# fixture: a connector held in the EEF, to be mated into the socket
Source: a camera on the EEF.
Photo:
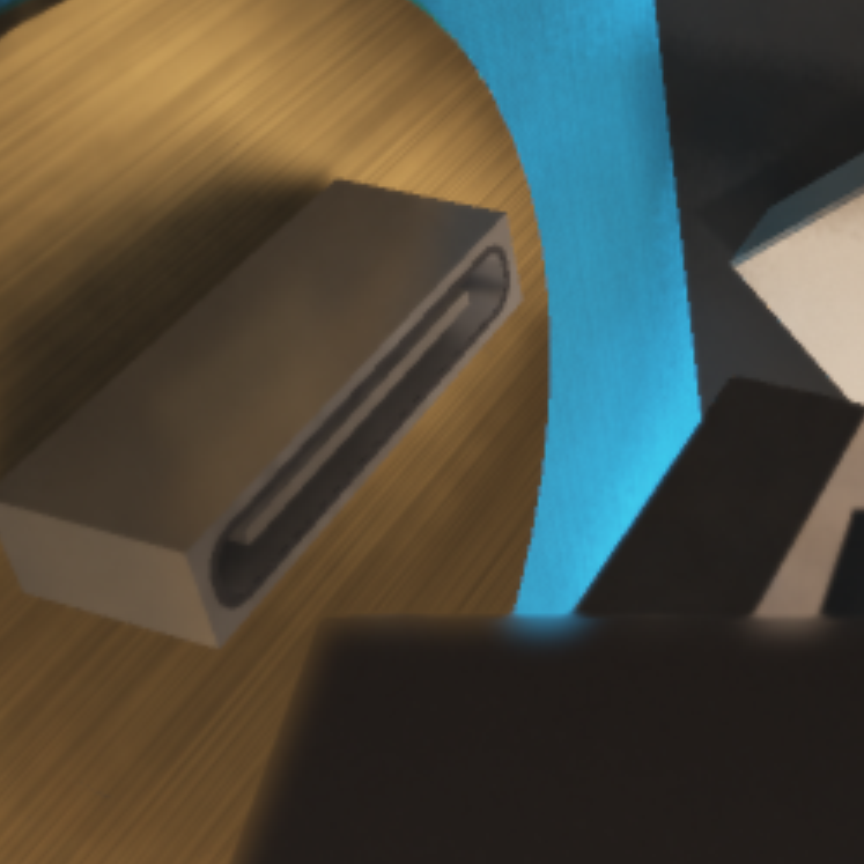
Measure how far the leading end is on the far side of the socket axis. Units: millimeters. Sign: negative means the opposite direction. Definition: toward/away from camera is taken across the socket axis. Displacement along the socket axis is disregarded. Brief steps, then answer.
Leading end at (631, 547), socket at (377, 409)
Gap along the axis ≈ 21.3 mm
Pushed straight in, it lands at (342, 474)
Its miss has a component of 13.6 px toward the camera
Scale that way ≈ 8.11 px/mm
Offset = 13.6 / 8.11 = 1.7 mm
Answer: -1.7
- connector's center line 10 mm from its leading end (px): (776, 584)
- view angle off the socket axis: 59 deg
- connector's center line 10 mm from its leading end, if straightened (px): (776, 584)
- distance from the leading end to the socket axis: 5.0 mm
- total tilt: 0 deg
